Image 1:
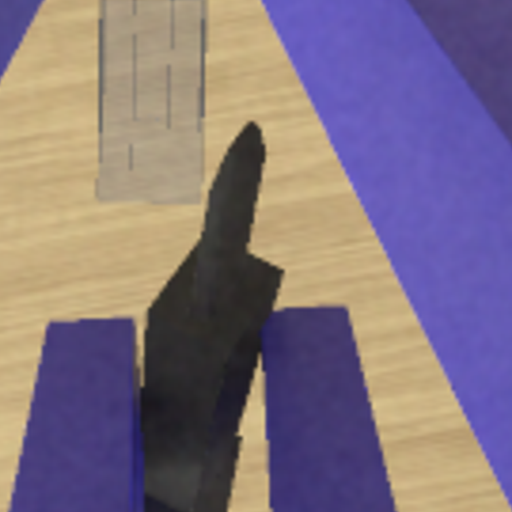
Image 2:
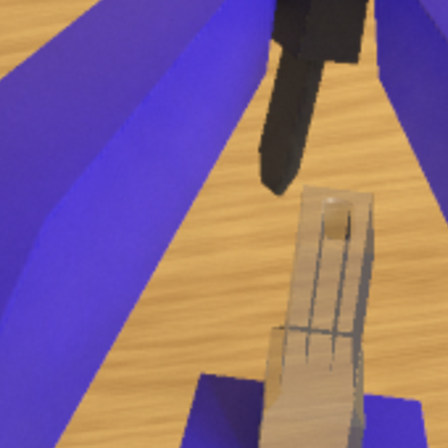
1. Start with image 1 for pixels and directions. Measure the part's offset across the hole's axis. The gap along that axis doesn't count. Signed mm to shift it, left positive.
8 mm
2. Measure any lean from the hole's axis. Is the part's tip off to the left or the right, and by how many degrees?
The right, 6°
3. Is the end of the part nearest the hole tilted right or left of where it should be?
right
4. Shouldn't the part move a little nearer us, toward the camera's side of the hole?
Yes
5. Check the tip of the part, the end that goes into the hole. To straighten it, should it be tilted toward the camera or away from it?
Away from it
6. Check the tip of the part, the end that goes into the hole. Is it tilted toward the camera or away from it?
Toward the camera
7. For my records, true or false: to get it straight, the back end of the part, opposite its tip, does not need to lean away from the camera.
True
